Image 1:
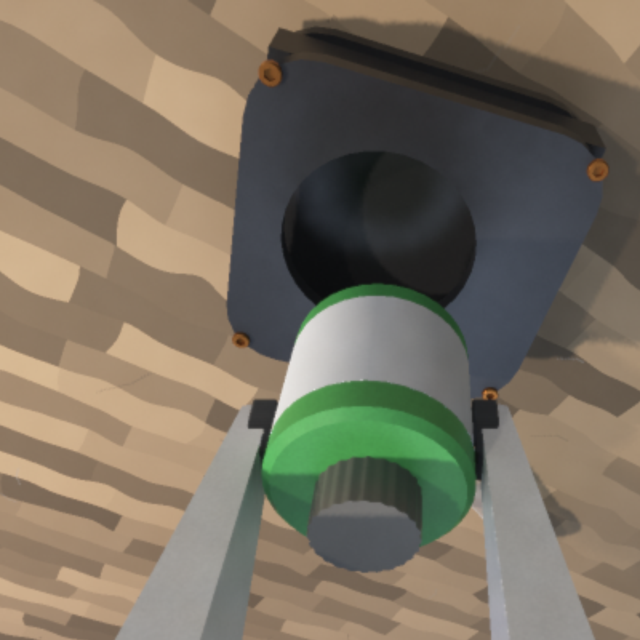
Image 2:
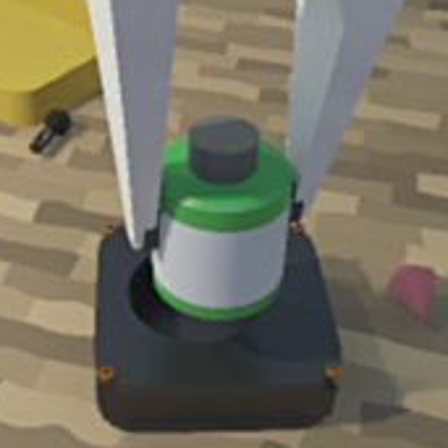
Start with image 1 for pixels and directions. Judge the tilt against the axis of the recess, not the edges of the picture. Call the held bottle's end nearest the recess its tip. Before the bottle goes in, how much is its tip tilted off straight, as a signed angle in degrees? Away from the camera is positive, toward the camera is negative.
+2°
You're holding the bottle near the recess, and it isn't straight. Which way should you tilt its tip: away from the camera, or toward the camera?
toward
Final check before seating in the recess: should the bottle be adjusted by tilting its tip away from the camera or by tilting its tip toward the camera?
It should be adjusted by tilting its tip 2° toward the camera.
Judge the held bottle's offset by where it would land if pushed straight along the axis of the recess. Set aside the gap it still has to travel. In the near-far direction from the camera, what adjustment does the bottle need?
Move it nearer the camera.
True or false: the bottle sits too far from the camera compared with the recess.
True
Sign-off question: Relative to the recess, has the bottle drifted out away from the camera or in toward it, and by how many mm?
Out away from the camera, 18.4 mm
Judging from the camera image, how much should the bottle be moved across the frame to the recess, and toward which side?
3.2 mm toward the left
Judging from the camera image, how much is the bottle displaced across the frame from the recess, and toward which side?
3.2 mm toward the right
